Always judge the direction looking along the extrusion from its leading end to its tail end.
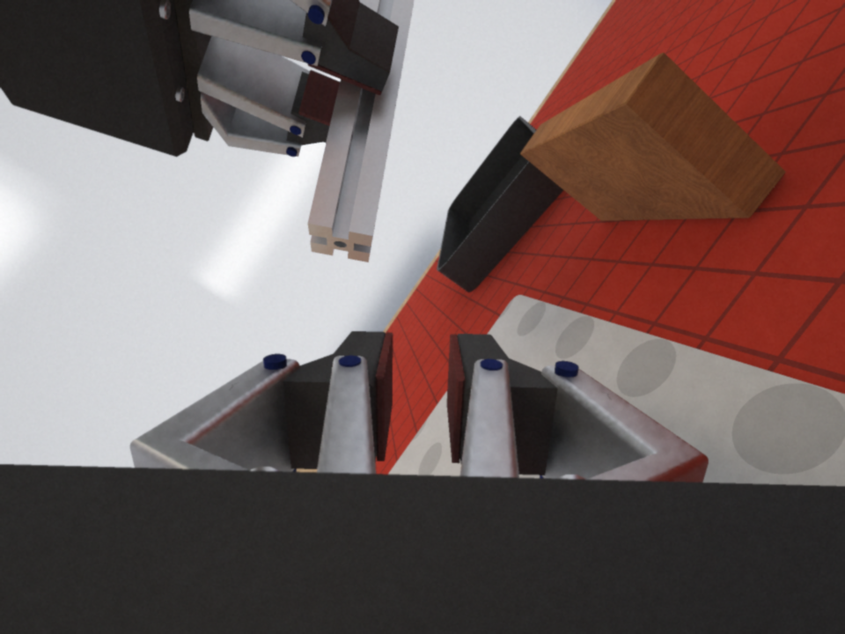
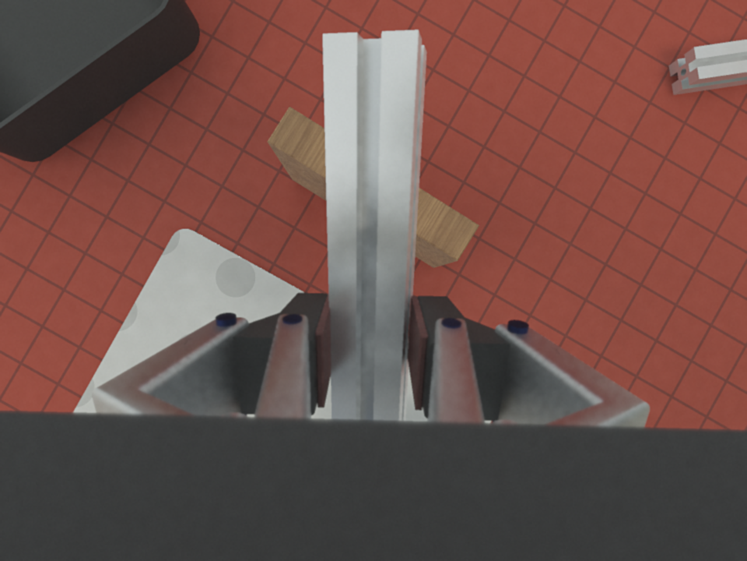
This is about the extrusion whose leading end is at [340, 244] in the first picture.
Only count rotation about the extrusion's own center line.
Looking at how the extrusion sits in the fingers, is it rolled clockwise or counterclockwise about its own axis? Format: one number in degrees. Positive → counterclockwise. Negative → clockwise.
12
